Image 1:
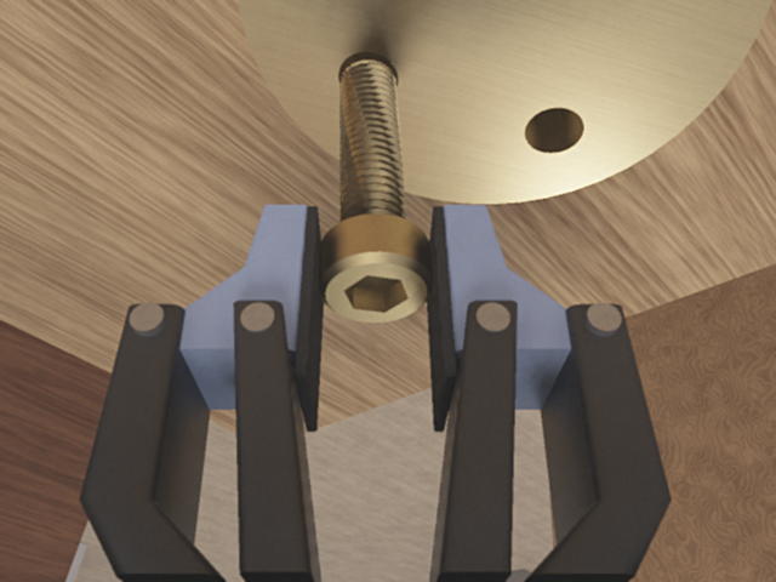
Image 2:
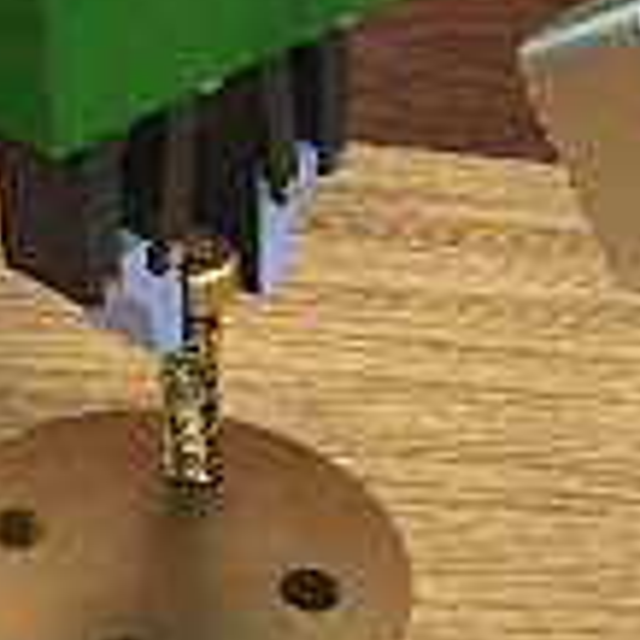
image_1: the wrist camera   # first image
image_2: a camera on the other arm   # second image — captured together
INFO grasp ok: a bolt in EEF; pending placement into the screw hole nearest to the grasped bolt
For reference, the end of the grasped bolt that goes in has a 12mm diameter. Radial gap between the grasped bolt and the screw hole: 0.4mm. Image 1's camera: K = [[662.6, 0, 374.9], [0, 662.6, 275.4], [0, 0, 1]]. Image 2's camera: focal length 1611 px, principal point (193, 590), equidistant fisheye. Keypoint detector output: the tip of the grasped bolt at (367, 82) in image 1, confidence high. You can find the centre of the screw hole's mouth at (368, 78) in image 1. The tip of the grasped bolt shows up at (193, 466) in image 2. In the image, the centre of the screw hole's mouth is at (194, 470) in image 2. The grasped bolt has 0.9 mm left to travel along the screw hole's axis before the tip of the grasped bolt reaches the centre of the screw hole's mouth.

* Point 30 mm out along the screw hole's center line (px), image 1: (350, 175)
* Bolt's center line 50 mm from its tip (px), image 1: (375, 268)
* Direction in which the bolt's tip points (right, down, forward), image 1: [-0.03, -0.79, 0.61]
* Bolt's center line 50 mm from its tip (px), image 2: (189, 274)
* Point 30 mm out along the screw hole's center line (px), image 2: (207, 352)
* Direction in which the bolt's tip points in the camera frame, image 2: [0.02, 0.68, 0.73]
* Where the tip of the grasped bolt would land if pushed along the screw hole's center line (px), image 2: (193, 469)
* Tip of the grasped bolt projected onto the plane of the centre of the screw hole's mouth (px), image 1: (368, 80)
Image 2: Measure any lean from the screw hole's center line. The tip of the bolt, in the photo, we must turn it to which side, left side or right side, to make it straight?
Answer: left
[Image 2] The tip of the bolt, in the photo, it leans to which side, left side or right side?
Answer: right
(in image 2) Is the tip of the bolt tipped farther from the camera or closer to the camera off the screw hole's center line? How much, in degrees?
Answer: Farther, 5°
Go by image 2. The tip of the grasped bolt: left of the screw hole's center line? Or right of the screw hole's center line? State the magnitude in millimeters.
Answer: Left, 0.3 mm
